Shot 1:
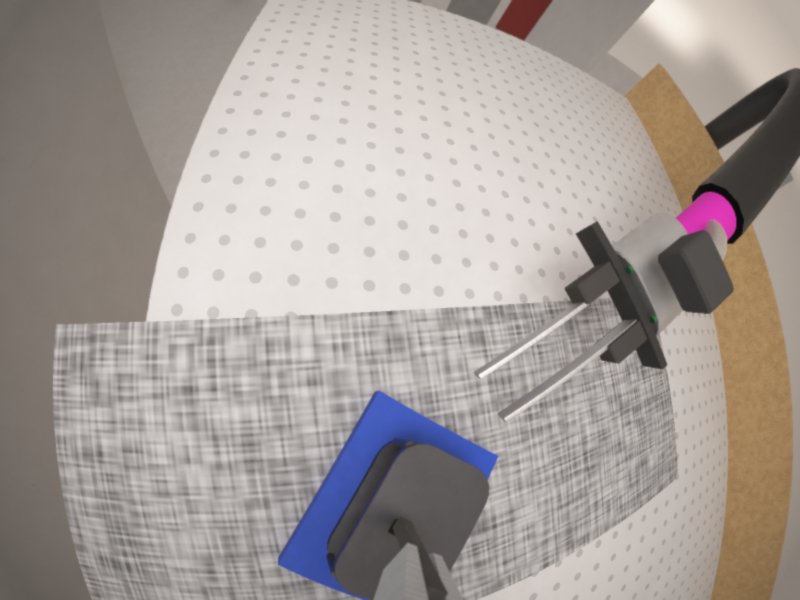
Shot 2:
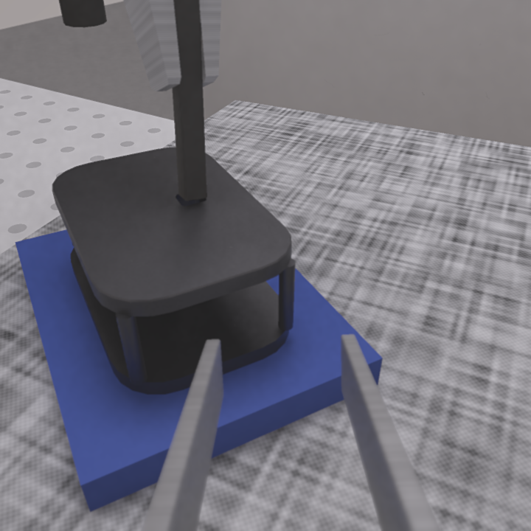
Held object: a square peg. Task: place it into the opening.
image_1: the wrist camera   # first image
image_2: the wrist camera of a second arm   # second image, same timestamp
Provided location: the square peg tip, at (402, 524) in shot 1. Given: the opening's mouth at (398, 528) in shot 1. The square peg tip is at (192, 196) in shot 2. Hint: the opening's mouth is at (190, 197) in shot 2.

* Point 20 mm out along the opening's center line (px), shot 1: (411, 541)
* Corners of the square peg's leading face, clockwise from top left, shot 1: (400, 515), (413, 521), (405, 533), (392, 527)
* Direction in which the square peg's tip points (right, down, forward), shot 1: [-0.14, 0.23, 0.96]
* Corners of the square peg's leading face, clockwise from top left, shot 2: (178, 194), (199, 191), (207, 198), (185, 201)
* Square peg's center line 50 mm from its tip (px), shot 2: (184, 36)
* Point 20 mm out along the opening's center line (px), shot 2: (185, 143)
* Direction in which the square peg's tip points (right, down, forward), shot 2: [-0.01, 0.90, 0.43]
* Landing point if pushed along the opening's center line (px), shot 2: (193, 201)
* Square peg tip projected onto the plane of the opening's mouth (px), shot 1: (401, 523)
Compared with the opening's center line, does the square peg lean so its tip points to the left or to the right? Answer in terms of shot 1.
Right
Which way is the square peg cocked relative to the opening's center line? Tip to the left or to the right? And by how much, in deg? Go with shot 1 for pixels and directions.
Right, 9°
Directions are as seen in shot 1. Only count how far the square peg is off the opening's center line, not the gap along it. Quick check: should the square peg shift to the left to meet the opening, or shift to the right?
It should shift to the left.
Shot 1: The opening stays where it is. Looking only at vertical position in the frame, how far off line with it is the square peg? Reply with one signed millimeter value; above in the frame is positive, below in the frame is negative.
+2.5 mm
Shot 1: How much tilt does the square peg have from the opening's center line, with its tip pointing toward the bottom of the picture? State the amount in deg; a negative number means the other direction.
-5
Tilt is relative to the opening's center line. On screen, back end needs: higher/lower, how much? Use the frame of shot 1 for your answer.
Higher, 5°
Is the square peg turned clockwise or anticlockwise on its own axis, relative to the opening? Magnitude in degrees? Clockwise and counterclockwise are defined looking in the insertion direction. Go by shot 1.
0°
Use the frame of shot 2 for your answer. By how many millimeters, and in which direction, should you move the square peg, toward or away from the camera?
2.8 mm away from the camera
